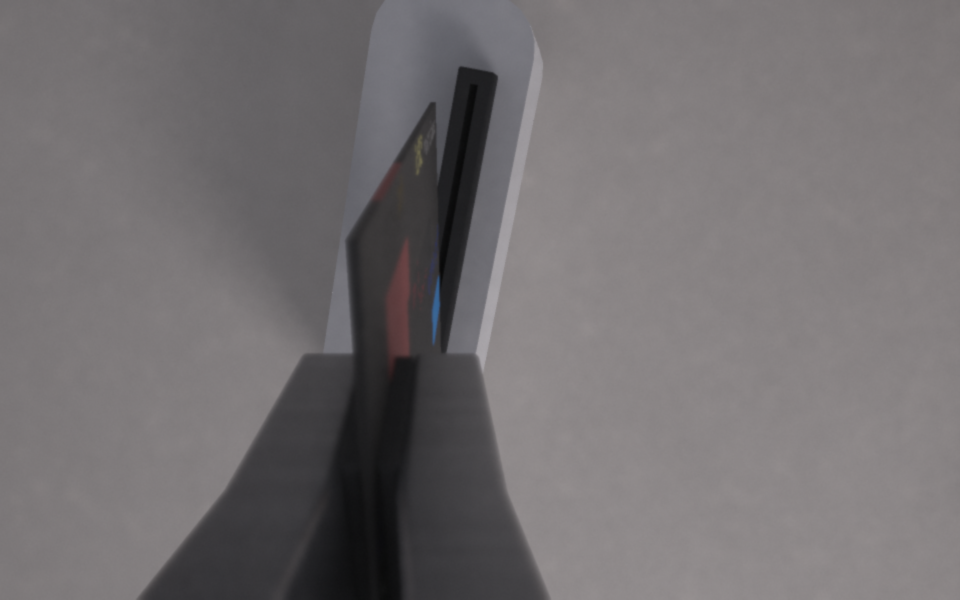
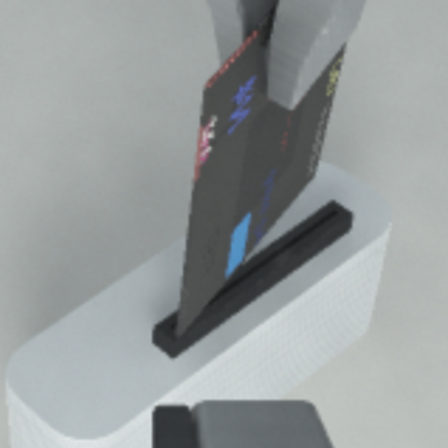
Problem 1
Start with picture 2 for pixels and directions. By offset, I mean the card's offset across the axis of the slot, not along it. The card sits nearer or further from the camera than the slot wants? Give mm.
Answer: Nearer, 2.7 mm.

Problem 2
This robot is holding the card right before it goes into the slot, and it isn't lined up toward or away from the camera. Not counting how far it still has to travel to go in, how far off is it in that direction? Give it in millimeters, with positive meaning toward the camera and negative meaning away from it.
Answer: +2.7 mm

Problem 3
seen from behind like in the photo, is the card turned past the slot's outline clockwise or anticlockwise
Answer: anticlockwise

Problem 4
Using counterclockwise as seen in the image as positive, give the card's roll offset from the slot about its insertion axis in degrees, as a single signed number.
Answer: 10.3

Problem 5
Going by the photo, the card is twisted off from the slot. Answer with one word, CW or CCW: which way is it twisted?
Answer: CCW

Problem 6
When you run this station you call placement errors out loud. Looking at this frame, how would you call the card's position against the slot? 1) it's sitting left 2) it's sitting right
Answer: 1

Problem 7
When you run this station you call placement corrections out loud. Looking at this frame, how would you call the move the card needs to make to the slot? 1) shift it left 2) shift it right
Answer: 2

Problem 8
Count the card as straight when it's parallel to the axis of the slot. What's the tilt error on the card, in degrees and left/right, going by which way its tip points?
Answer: 2.1° left

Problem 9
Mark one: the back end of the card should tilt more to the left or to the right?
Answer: left

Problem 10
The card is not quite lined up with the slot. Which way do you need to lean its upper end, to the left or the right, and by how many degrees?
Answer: To the left, 2.1°

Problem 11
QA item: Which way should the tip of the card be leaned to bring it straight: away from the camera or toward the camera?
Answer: The tip should be leaned 11.1° toward the camera.

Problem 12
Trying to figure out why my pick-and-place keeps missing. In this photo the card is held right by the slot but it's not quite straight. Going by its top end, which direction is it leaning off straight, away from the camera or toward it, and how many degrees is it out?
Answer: Toward the camera, 11.1°

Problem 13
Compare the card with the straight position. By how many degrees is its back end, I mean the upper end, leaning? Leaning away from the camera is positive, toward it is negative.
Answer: -11.1°
